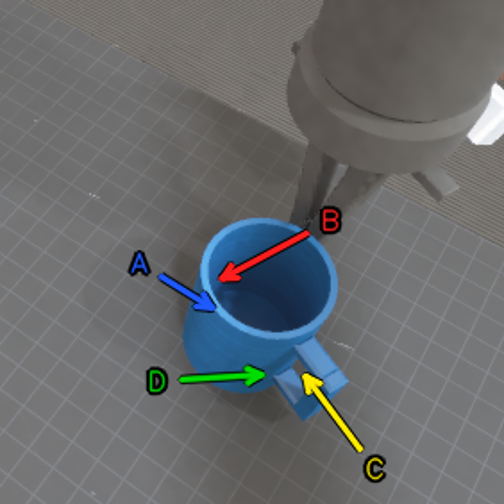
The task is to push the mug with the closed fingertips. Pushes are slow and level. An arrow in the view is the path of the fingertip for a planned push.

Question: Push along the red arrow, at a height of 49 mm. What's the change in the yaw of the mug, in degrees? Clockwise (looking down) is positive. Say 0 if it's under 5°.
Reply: -37
